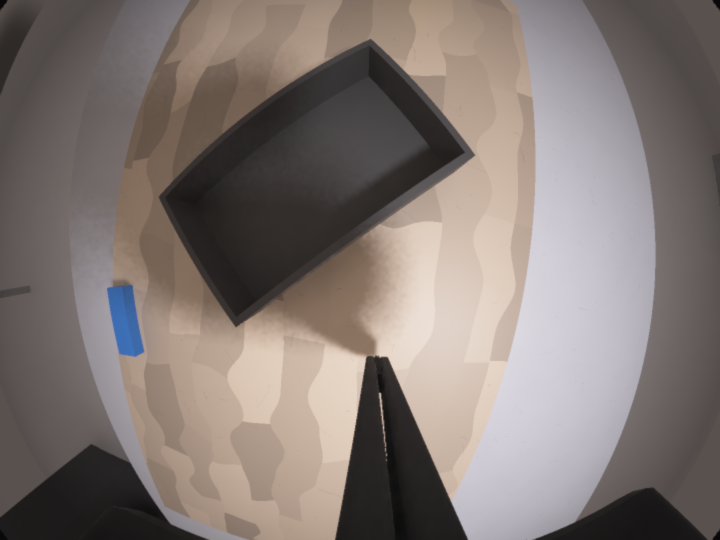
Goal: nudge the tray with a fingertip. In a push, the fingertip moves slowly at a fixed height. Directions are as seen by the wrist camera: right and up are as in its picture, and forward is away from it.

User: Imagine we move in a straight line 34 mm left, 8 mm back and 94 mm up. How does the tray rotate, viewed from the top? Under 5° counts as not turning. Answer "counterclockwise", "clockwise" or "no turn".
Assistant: no turn

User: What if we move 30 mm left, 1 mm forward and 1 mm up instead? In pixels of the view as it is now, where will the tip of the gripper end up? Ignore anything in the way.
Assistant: (324, 361)
